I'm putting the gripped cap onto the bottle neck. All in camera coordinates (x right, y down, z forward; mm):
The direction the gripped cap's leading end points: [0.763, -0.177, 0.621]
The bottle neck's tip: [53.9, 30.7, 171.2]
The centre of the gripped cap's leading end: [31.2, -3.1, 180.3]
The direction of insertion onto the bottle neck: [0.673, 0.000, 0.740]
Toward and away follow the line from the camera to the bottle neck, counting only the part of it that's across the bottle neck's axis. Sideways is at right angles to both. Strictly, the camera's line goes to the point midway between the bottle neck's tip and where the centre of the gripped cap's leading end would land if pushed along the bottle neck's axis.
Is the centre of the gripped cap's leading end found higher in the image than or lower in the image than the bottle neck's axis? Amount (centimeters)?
Higher, 3.70 cm
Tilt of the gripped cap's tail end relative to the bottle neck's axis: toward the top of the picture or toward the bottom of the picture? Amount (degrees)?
Down, 9°
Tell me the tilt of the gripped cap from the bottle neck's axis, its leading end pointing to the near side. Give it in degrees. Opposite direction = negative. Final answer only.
+10
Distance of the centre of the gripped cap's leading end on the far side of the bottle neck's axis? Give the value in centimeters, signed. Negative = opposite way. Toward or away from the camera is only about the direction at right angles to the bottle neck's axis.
+1.74
